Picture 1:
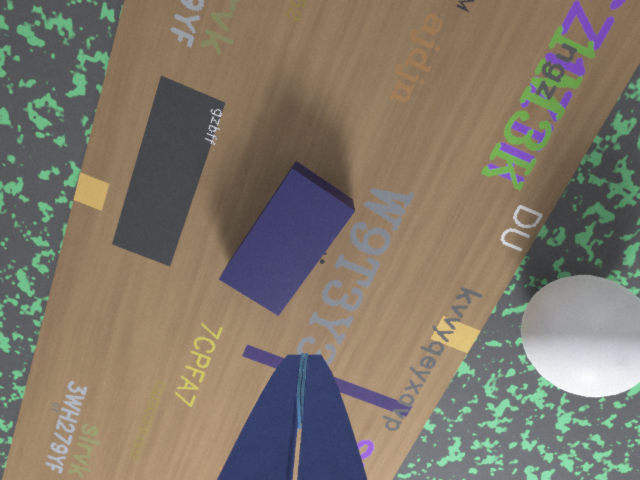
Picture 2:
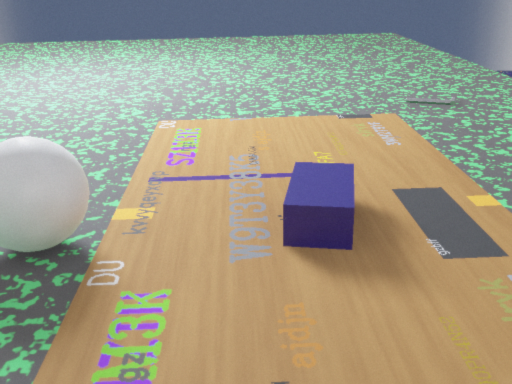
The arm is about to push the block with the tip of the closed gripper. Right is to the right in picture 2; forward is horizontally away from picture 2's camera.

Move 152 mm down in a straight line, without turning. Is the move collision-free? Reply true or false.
false
